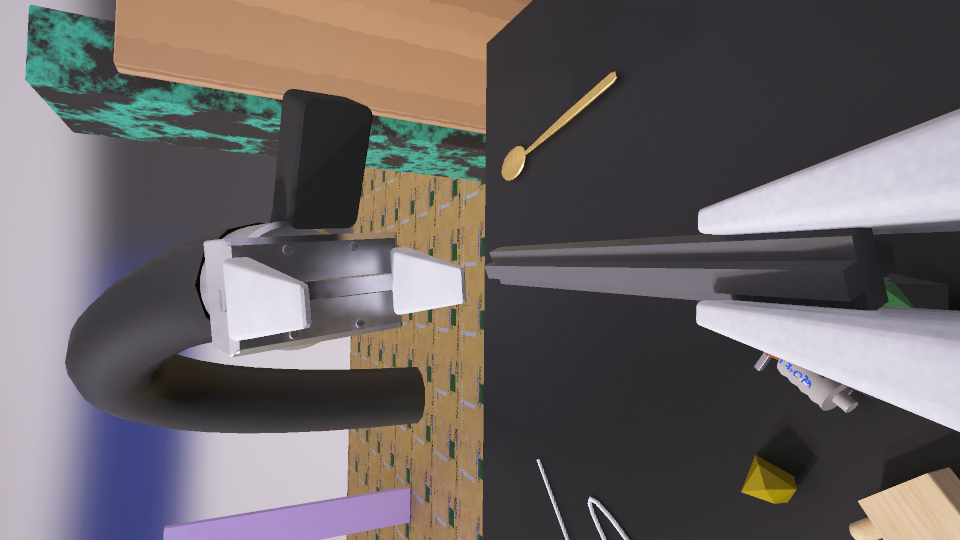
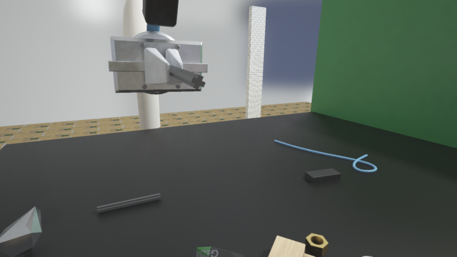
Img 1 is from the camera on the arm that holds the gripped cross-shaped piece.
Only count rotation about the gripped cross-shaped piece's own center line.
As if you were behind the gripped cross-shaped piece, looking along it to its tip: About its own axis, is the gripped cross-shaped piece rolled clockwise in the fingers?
no
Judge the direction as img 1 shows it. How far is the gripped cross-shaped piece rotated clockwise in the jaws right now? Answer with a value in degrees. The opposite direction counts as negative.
-23
